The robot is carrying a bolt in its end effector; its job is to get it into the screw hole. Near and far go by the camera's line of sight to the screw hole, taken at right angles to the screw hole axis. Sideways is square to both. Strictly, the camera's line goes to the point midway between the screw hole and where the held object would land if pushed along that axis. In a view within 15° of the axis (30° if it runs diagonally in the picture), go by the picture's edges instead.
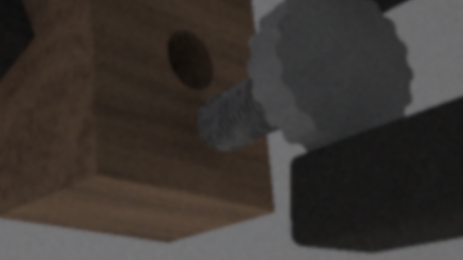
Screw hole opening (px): (190, 60)
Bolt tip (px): (220, 124)
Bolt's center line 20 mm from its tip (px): (330, 70)
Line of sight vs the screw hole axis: 52 deg
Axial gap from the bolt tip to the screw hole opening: 1 mm
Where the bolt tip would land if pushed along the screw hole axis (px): (211, 128)
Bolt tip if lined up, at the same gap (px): (200, 55)
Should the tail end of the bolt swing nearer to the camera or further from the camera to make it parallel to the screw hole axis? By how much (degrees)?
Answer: Further, 20 deg
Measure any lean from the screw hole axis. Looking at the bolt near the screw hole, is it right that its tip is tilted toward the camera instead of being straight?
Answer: No
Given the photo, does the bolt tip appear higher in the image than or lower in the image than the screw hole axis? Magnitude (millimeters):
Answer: Lower, 8 mm
